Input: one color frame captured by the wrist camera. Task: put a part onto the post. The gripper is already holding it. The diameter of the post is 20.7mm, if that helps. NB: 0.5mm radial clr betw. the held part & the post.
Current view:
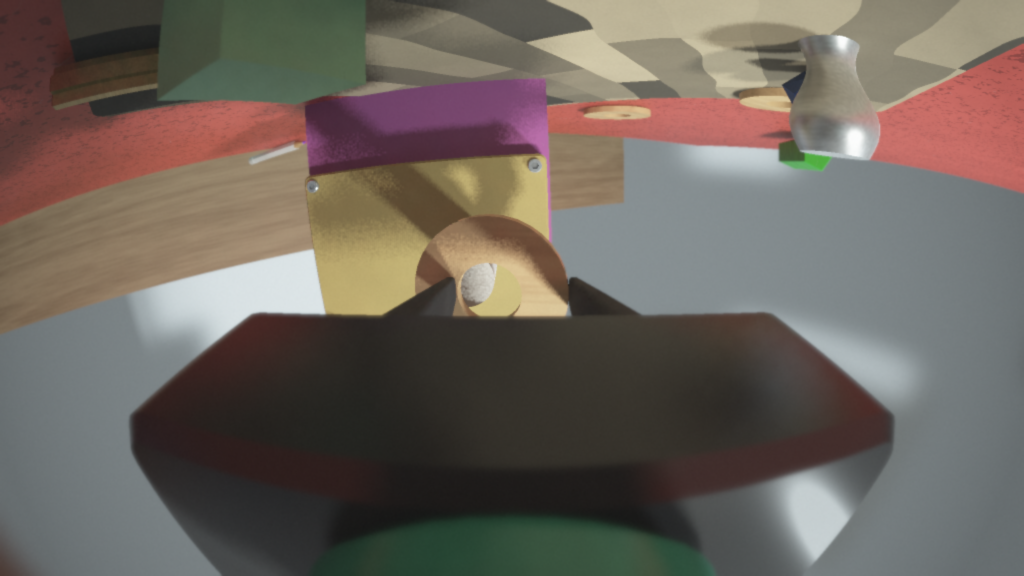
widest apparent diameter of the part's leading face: 151 px
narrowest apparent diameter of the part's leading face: 139 px

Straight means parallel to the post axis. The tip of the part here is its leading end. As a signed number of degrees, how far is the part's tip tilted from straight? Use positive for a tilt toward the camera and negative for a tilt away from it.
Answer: +4.1°

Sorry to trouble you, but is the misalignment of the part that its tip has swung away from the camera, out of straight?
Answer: No
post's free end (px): (465, 279)
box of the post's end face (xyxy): [436, 251, 494, 307]
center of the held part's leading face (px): (491, 289)
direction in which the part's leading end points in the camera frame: [0.13, -0.34, 0.93]

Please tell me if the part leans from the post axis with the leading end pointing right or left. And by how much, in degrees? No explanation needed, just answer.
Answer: 6.4° right
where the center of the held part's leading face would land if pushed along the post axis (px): (492, 285)
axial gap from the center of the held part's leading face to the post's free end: 4.9 mm

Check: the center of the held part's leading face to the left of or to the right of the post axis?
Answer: right
